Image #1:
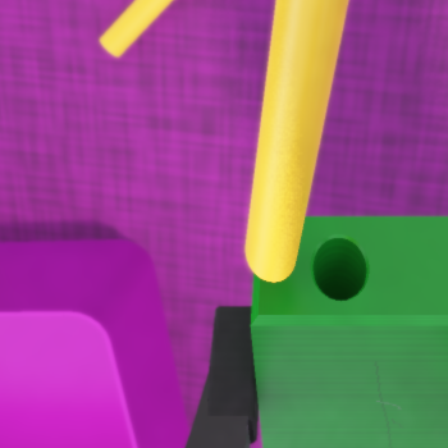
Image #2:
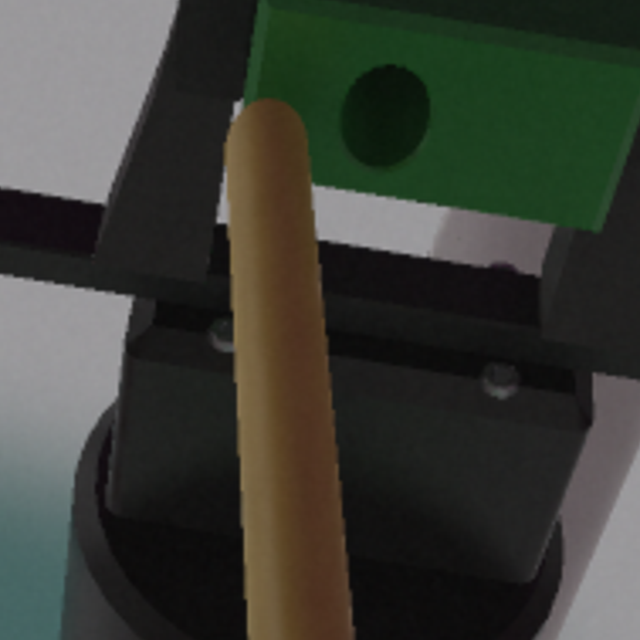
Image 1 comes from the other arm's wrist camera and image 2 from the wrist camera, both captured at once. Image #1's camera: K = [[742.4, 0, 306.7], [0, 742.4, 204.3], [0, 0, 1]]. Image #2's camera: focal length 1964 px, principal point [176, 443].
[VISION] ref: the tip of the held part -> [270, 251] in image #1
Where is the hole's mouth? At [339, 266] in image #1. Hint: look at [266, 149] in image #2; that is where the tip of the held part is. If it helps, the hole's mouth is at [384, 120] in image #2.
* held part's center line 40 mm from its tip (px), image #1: [306, 34]
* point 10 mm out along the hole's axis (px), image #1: [341, 226]
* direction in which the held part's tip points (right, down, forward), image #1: [-0.14, 0.70, 0.70]
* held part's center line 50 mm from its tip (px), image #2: [293, 532]
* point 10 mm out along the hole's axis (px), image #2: [378, 185]
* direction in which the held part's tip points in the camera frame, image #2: [-0.01, -0.73, 0.69]
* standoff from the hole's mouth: 6 mm
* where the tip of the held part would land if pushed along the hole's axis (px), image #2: [272, 113]
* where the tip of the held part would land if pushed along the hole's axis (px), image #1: [272, 273]

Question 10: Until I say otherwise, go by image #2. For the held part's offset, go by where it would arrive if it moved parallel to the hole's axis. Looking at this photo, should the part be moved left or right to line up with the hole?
It should be moved right.

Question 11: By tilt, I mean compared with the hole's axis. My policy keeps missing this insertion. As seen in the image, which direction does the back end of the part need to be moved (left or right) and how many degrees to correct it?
Left, 8.2 degrees

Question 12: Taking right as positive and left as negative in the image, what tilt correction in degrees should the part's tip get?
8.2°

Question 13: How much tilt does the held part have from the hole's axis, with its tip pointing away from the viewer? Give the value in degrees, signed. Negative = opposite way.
1.8

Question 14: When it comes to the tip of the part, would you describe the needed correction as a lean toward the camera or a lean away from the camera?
Toward

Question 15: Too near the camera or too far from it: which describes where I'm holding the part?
Too far from it.

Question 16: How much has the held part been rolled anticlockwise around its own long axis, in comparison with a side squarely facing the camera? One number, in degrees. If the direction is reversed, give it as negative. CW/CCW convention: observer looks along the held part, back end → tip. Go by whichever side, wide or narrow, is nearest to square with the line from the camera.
-5.0

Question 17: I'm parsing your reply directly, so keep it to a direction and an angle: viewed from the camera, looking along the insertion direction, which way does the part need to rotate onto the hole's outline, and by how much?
clockwise 5.8°

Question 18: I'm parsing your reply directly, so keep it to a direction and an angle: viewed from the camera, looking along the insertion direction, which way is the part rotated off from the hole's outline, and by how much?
counterclockwise 5.8°

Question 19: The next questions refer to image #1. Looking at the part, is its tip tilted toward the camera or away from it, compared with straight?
toward

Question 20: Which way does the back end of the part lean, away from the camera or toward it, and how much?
Away from the camera, 2.2 degrees.
